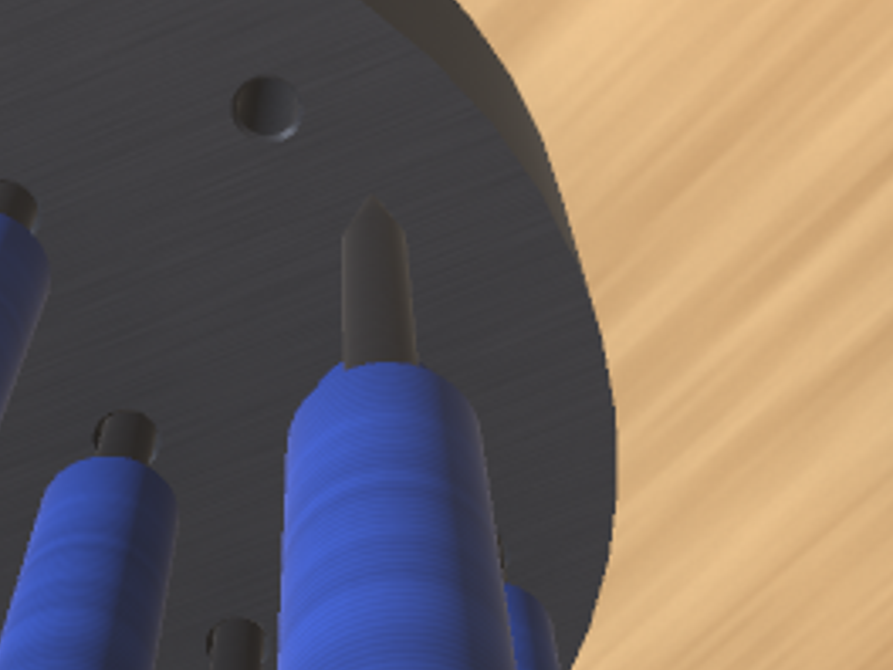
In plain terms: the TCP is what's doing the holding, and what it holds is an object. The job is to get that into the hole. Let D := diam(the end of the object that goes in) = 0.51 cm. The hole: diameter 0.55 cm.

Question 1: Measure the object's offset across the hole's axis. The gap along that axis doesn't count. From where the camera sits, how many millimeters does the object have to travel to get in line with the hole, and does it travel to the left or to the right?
9.3 mm, to the left

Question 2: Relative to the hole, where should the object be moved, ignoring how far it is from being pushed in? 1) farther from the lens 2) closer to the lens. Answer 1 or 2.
2

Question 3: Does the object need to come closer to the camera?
Yes.

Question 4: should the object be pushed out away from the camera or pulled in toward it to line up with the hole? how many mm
pulled in toward the camera, 2.0 mm
